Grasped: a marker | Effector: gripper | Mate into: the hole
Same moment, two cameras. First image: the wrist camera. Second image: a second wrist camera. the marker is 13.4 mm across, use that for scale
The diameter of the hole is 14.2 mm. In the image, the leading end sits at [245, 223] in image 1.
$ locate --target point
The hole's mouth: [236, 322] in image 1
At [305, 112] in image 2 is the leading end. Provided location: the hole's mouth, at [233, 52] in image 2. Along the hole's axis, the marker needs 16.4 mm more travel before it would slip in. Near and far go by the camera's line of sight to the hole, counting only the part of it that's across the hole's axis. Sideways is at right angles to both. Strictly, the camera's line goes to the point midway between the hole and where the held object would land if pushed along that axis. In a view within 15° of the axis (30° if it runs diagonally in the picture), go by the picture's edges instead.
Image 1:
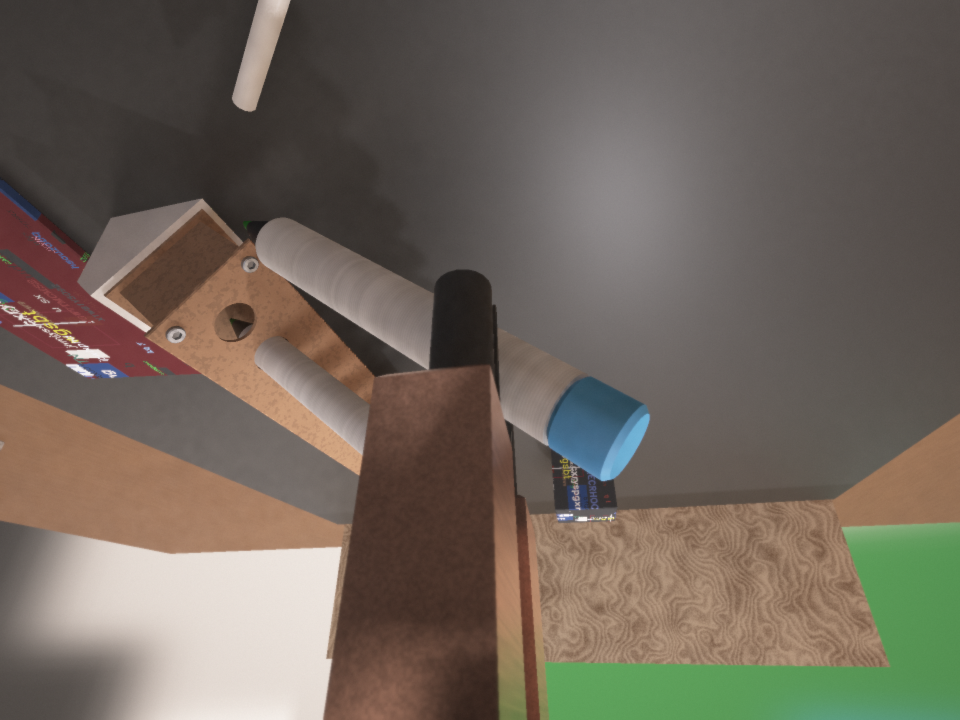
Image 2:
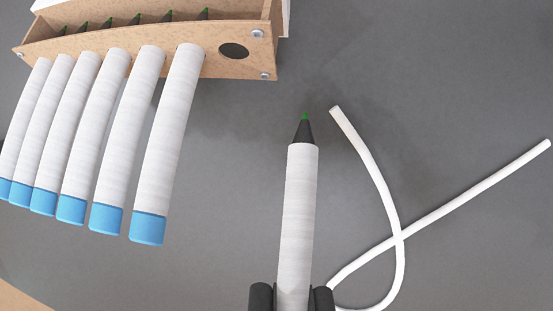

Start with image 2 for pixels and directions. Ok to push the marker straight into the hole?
No. Shift the marker 36 mm left and 16 mm toward the camera. Then slide it straight in.
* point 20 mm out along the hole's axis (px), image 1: [269, 349]
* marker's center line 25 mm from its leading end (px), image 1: [298, 254]
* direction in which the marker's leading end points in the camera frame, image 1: [-0.75, -0.44, 0.50]
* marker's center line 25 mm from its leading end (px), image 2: [302, 164]
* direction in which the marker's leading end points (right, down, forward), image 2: [0.09, -0.95, 0.30]
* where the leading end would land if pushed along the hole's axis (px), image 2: [307, 82]
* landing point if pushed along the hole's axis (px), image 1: [214, 204]
